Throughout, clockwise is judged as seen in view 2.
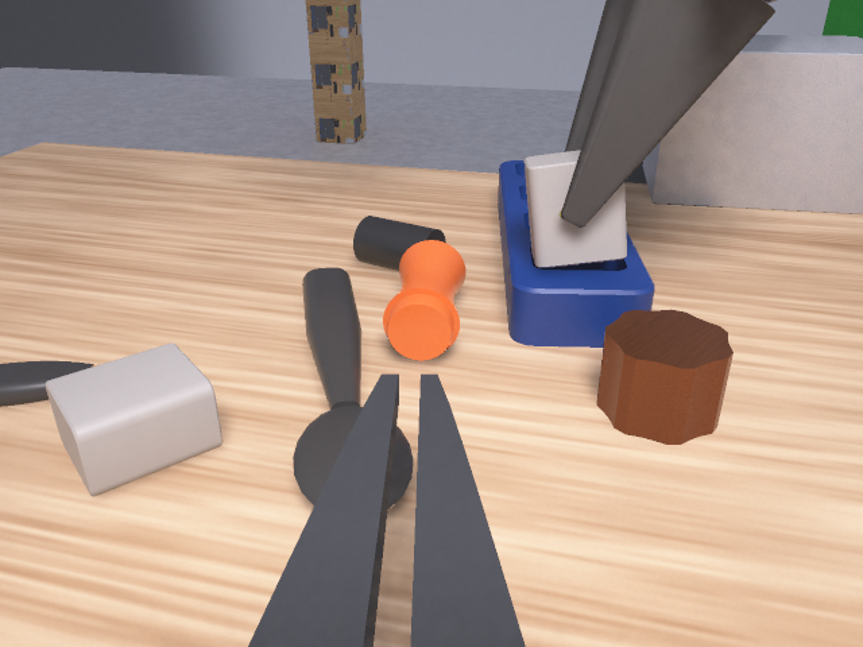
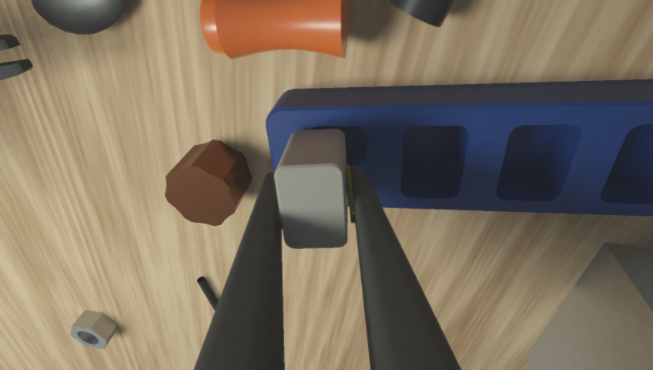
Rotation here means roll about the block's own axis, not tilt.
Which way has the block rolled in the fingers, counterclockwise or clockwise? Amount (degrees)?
0 degrees
